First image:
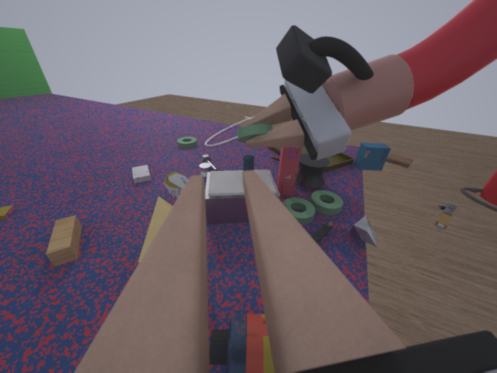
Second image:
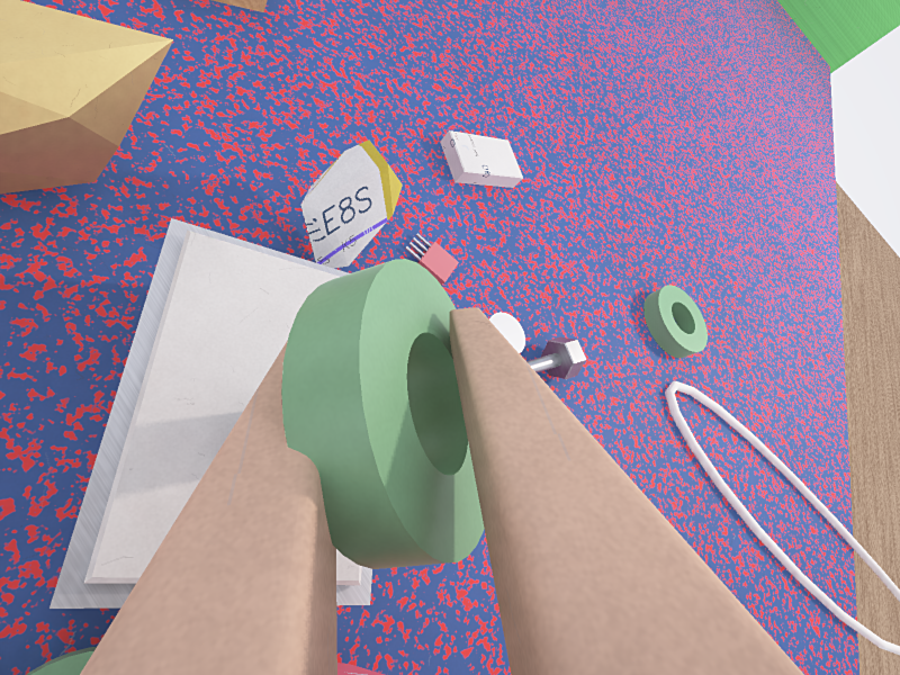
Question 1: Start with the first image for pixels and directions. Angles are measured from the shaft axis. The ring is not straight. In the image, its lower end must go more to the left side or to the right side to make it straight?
left

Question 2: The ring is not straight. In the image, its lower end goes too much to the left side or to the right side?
right

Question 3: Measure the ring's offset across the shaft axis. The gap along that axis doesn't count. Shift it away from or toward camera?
Toward

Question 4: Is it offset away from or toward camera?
Away

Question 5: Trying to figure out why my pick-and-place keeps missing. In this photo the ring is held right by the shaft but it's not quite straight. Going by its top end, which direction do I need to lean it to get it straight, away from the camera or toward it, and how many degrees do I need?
Toward the camera, 34°

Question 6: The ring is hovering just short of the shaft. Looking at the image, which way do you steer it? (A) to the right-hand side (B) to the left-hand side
B

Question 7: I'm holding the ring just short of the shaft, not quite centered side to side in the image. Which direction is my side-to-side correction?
Leftward.
